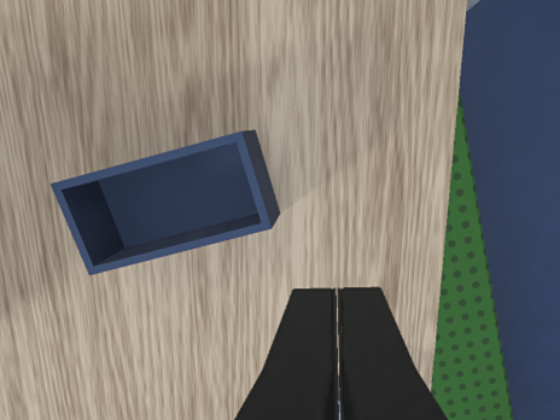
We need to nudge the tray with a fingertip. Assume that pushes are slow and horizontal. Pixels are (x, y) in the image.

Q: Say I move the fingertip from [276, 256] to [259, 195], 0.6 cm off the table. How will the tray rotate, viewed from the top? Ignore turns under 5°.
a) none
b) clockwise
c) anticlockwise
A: c
